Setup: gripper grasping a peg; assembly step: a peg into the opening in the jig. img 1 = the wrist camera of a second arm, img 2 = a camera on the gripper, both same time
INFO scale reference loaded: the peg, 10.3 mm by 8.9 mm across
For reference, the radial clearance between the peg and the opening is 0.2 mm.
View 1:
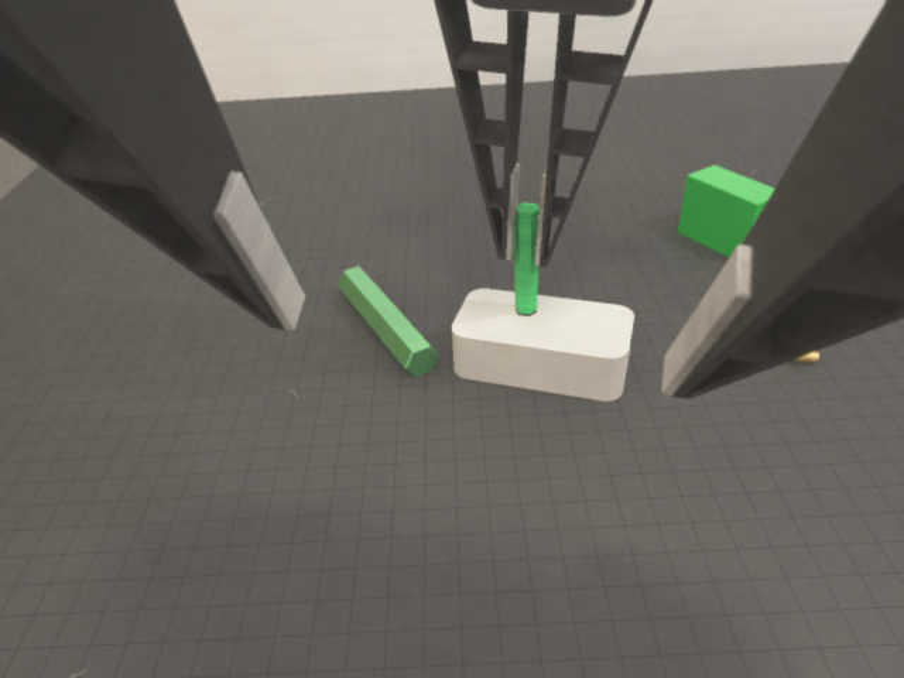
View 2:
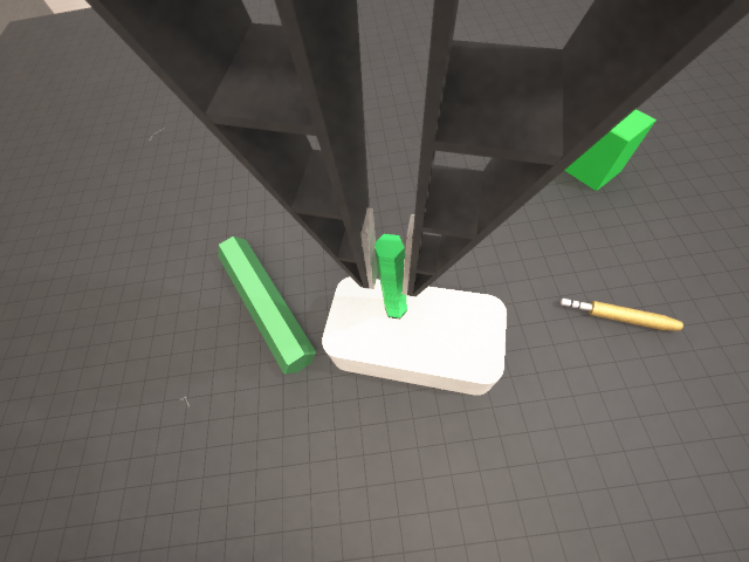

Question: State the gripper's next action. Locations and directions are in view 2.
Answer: It's lined up and straight, so slide it straight in.

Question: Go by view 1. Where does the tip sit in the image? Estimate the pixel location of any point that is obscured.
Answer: (526, 307)

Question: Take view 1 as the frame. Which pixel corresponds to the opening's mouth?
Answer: (525, 310)

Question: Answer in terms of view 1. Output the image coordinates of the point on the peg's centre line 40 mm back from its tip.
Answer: (527, 229)

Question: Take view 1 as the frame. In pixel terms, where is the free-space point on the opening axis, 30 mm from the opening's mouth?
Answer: (526, 253)

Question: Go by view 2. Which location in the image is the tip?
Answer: (395, 307)

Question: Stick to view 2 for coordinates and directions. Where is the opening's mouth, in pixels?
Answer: (395, 308)

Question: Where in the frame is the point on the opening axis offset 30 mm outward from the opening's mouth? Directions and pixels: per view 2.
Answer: (392, 277)

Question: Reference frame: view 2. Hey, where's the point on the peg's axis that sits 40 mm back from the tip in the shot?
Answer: (390, 261)

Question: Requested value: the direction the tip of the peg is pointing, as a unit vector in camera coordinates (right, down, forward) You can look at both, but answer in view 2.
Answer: [0.10, 0.47, 0.88]

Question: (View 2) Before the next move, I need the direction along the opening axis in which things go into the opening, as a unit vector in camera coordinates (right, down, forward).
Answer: [0.10, 0.47, 0.88]

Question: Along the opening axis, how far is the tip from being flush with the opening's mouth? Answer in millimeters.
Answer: 1.4 mm

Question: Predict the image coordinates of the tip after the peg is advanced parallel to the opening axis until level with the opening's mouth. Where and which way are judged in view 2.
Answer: (395, 309)

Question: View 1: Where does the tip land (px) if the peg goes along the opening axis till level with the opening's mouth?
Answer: (525, 310)
